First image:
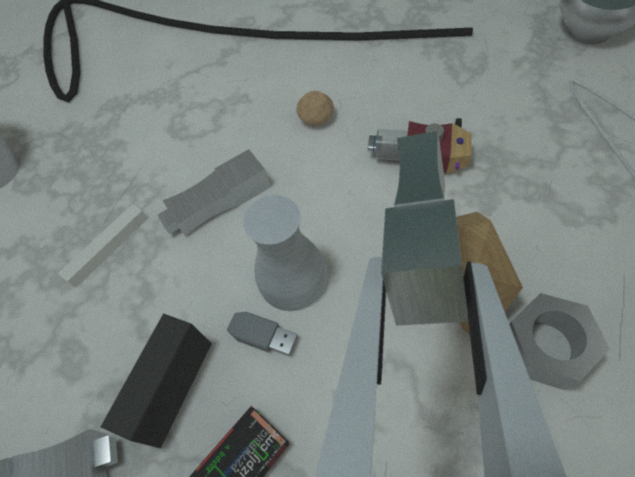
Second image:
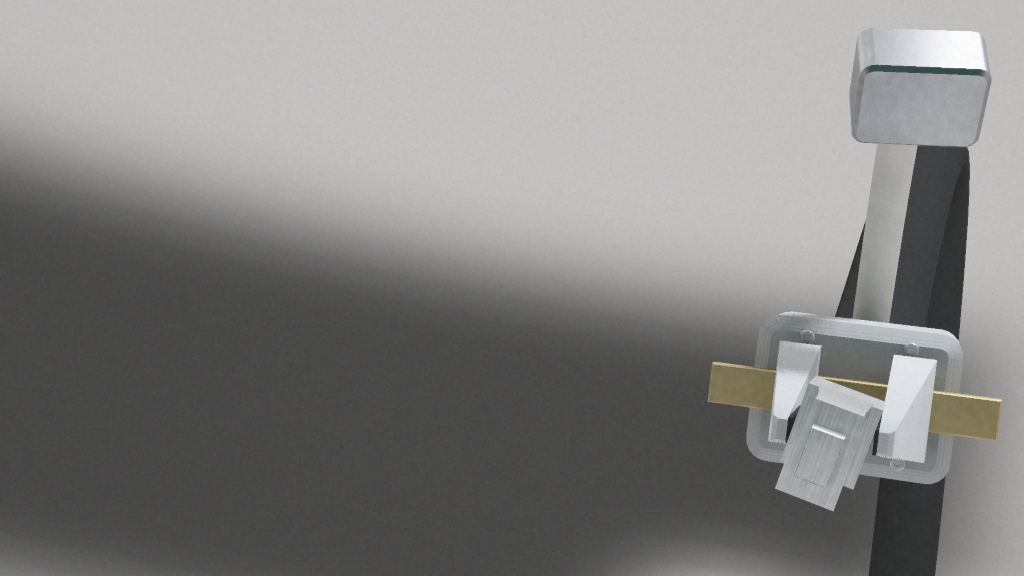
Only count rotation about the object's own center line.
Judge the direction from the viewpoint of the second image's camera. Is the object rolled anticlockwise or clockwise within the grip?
clockwise
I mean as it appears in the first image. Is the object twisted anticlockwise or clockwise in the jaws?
anticlockwise
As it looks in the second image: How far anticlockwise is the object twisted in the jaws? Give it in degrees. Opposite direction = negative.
-13.2
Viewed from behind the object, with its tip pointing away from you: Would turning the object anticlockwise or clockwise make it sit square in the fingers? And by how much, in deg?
clockwise, 13.2°
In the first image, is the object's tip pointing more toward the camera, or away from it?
away
